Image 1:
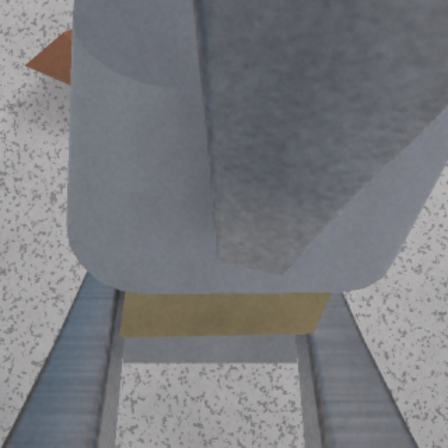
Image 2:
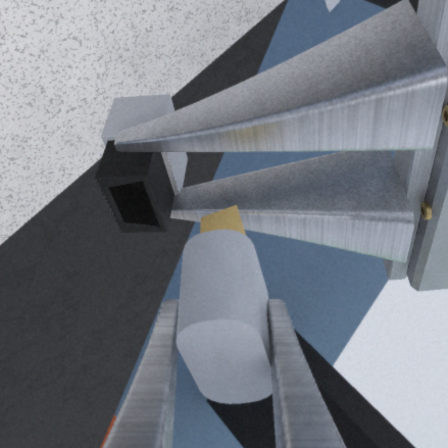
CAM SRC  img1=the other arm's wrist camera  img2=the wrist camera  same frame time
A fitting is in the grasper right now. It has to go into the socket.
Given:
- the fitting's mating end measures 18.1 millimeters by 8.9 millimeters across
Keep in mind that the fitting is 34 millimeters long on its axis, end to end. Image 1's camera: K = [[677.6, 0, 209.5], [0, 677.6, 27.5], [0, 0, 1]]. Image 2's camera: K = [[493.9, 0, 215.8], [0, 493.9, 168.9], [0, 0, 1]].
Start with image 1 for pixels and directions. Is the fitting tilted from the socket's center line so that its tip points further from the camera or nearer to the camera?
Further
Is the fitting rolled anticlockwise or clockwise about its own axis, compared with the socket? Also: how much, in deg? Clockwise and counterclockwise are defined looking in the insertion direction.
Anticlockwise, 6°
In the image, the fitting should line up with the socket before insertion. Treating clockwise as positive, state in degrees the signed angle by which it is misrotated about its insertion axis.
-6°
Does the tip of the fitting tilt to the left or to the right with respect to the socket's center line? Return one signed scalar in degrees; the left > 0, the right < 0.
+8
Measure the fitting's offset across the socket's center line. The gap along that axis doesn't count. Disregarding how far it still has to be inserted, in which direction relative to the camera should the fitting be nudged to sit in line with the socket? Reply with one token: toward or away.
away
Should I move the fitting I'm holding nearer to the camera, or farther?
I should move it farther.
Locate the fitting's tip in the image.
(212, 293)
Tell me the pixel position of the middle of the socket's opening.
(209, 176)
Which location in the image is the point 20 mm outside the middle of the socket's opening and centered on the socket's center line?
(209, 55)
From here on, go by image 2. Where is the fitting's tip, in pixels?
(226, 234)
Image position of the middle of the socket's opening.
(133, 207)
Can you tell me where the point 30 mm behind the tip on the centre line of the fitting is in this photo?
(228, 346)
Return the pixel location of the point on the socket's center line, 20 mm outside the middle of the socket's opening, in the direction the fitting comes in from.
(115, 274)
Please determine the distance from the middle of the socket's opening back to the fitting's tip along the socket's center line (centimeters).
0.9 cm
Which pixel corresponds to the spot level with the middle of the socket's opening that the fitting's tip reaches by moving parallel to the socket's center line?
(229, 204)
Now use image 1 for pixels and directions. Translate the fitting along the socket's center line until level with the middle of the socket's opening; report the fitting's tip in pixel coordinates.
(212, 350)
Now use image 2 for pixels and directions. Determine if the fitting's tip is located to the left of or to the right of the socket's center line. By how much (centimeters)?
Right, 2.4 cm
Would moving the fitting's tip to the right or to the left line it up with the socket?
Left
